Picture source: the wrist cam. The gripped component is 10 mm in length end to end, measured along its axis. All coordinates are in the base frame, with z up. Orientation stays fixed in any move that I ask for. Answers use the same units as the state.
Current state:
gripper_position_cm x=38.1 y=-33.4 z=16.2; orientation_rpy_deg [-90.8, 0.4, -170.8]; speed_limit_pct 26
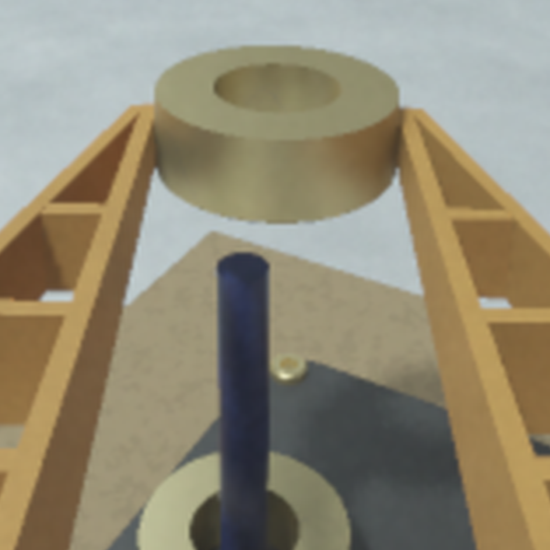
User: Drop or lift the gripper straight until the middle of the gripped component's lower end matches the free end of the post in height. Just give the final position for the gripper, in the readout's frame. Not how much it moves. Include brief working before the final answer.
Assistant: Now at x=38.1 y=-33.4 z=16.2
Move by x=0.0 y=0.0 z=-1.3
x: 38.1 + 0.0 = 38.1
y: -33.4 + 0.0 = -33.4
z: 16.2 - 1.3 = 14.9
=> x=38.1 y=-33.4 z=14.9
